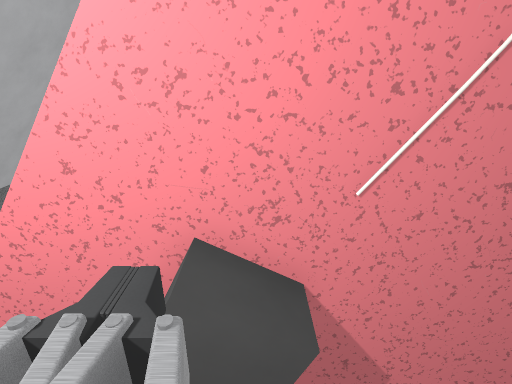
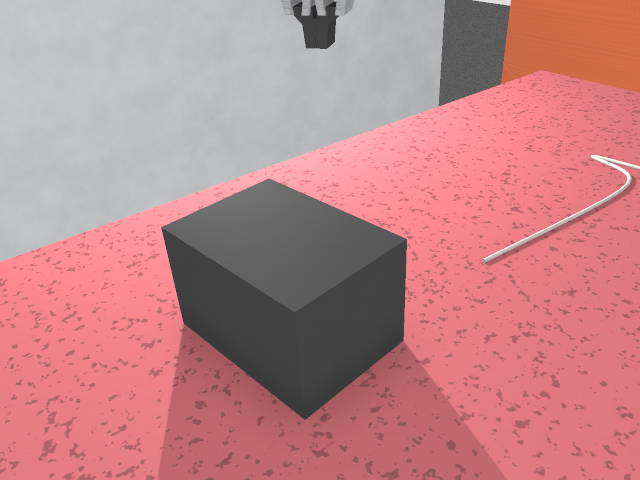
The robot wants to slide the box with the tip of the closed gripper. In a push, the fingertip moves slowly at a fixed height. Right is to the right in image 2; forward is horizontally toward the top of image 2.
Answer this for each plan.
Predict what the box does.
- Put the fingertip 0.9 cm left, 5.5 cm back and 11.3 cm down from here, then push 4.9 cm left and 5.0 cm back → It slides, and turns counterclockwise by about 20° (seen from above).
